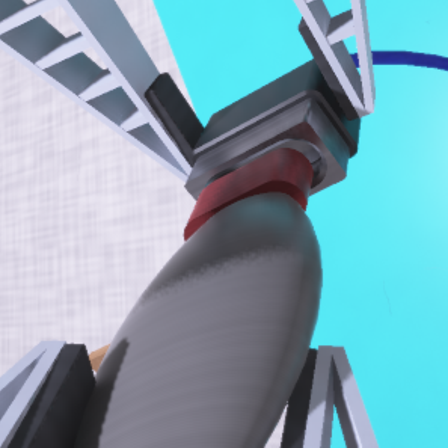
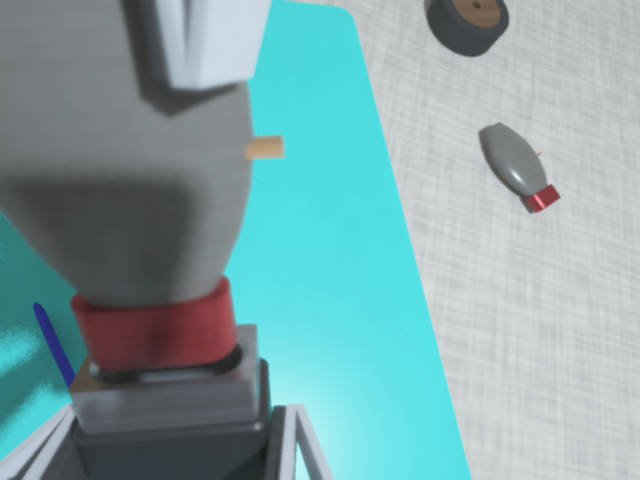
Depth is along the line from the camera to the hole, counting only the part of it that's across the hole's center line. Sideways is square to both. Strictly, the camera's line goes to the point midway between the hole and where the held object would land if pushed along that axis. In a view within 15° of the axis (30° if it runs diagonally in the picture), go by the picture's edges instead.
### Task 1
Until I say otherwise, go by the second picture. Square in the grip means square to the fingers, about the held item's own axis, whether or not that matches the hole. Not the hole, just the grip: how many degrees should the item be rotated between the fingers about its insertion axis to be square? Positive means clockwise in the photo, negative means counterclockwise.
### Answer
30.0°

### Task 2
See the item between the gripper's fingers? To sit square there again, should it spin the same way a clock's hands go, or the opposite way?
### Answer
It should spin the same way as a clock's hands, by 30.0°.

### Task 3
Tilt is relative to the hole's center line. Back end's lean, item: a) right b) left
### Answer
b

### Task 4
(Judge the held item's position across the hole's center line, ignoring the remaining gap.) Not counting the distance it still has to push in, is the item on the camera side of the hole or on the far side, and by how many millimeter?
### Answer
On the camera side, 1.5 mm.

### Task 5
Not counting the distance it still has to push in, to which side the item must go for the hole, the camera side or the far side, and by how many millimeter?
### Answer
To the far side, 1.5 mm.

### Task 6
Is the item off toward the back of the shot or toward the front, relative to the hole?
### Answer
Toward the front
